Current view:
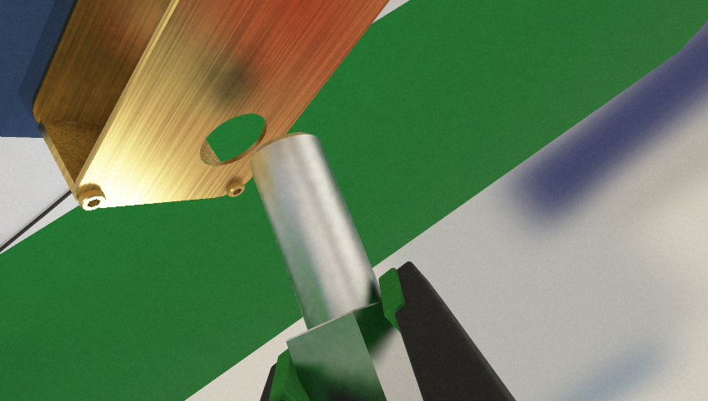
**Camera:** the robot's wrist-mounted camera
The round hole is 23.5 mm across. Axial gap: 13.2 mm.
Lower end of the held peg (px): (283,148)
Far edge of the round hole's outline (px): (246,155)
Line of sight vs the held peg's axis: 67°
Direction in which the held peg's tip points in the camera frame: [-0.36, -0.90, 0.25]
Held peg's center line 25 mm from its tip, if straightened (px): (329,211)
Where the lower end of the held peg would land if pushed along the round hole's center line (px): (261,117)
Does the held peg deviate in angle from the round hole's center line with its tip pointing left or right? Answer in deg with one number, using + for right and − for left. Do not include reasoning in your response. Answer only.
14
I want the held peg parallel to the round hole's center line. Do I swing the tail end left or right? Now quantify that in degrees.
14° right
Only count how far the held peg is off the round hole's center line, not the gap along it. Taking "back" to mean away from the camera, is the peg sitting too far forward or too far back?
too far forward
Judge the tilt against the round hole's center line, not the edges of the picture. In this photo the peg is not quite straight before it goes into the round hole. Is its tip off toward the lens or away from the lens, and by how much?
Toward the lens, 4°
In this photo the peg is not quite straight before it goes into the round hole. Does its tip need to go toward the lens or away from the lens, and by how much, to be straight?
Away from the lens, 4°
